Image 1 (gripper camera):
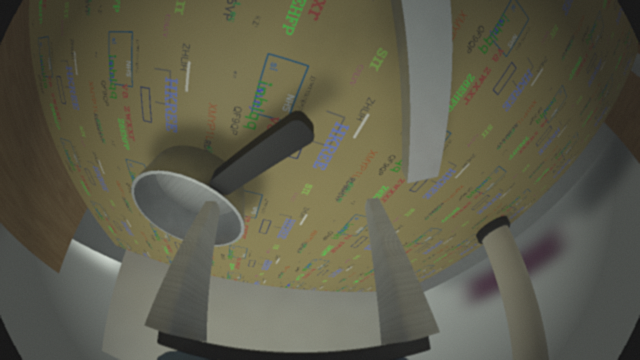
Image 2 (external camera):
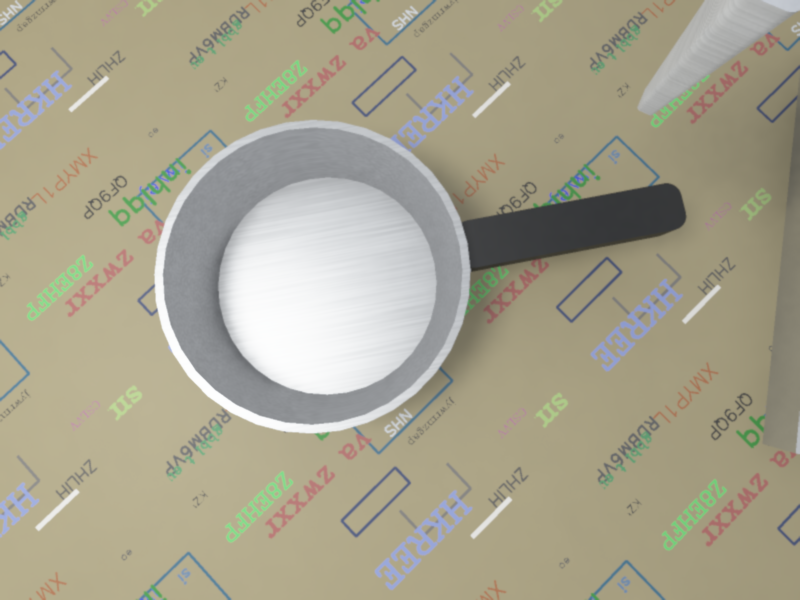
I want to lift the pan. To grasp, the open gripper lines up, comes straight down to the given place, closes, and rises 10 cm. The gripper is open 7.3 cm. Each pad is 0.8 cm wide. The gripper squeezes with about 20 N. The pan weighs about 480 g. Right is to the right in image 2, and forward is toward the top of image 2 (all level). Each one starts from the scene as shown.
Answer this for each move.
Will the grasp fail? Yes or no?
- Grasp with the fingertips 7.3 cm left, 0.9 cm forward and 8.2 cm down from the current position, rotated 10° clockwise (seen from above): Yes
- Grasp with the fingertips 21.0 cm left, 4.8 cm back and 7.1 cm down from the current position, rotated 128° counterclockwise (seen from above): Yes
